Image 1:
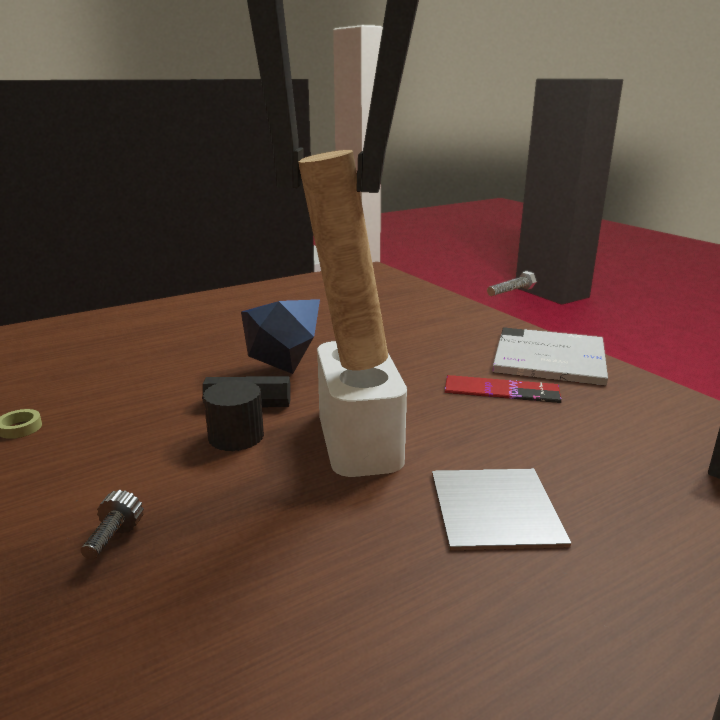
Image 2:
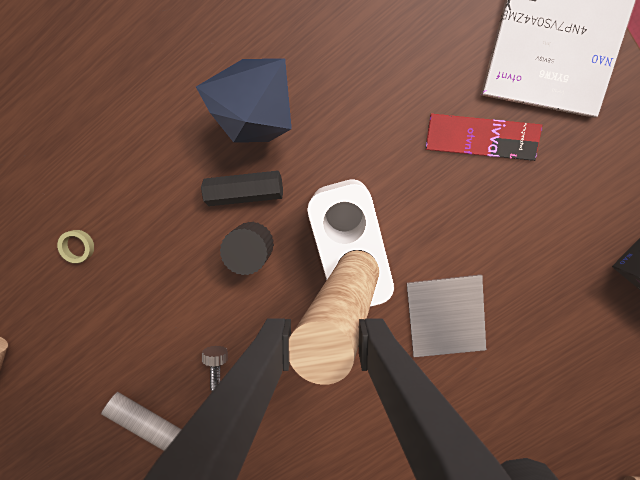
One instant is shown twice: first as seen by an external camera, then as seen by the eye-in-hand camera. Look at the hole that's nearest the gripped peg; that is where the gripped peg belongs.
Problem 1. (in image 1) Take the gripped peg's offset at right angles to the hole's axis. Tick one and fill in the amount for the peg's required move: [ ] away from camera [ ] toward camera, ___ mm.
Toward camera, 1.9 mm
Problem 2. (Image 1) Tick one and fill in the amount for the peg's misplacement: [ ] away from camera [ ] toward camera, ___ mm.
Away from camera, 1.9 mm
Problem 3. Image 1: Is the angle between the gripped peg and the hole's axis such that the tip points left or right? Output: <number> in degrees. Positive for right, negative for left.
10
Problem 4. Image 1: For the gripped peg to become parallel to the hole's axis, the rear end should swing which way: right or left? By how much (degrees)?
10° right
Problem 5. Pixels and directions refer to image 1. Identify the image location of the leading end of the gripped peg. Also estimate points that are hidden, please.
x=364, y=359
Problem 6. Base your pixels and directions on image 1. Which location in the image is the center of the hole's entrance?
x=363, y=376
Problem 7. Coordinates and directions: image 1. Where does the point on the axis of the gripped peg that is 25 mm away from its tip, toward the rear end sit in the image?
x=356, y=316
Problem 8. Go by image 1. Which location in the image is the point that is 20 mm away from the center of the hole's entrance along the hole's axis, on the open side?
x=363, y=342
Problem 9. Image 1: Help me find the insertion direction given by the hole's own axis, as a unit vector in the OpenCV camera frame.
[0.00, 0.91, 0.41]
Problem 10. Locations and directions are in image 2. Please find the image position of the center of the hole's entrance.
x=357, y=270
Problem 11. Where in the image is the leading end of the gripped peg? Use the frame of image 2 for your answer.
x=357, y=271
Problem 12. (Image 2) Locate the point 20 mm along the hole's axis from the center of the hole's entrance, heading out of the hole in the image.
x=358, y=279
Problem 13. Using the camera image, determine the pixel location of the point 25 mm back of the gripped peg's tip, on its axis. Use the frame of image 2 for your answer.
x=351, y=284
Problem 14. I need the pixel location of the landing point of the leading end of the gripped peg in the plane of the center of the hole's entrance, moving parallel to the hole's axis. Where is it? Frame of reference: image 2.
x=357, y=267
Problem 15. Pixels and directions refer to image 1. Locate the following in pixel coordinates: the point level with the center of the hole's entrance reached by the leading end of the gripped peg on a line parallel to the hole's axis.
x=364, y=375
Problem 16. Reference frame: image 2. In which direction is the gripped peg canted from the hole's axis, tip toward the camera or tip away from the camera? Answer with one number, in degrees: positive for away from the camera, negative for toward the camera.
0
